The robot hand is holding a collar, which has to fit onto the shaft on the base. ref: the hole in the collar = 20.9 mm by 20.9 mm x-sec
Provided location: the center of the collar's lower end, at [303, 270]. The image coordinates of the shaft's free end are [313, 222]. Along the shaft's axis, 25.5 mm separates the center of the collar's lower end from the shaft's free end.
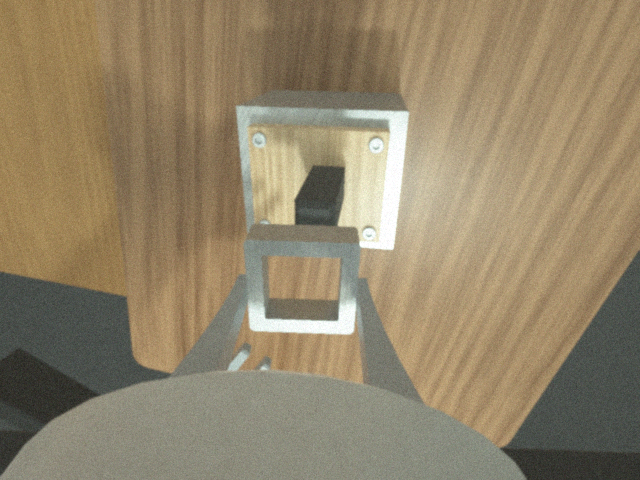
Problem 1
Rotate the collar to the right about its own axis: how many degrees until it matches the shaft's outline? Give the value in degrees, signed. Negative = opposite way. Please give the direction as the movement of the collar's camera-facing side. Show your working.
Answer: Across its leading end, its midline runs from [253, 268] to [354, 271]
Matched to the shaft, that would run from [253, 269] to [354, 271]
So it's rolled about 1° to the right
So: -1

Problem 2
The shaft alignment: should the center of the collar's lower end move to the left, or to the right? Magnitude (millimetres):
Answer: left, 2.0 mm

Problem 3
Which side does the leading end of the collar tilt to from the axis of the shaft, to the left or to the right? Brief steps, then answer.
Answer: Leading end at [303, 270]
10 mm back along its center line: [301, 290]
If it were straight, that would be at [297, 289]
The difference has a component of 4.3 px to the right
At about 3.7 px/mm, that's 4.3 / 3.7 = 1.2 mm
Its back end leans asin(1.2 / 10) = 7° that way, so its leading end points to the left
So: left

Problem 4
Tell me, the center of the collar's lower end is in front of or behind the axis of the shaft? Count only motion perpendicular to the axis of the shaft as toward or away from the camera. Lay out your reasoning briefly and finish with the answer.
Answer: Leading end at [303, 270], shaft at [313, 222]
Gap along the axis ≈ 25.5 mm
Pushed straight on, it lands at [316, 231]
Its miss has a component of 7.9 px away from the viewer
Scale that way ≈ 2.53 px/mm
Offset = 7.9 / 2.53 = 3.1 mm
So: behind
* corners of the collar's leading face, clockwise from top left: [250, 222], [358, 226], [351, 312], [256, 308]
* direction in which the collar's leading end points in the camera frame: [0.02, -0.47, 0.88]
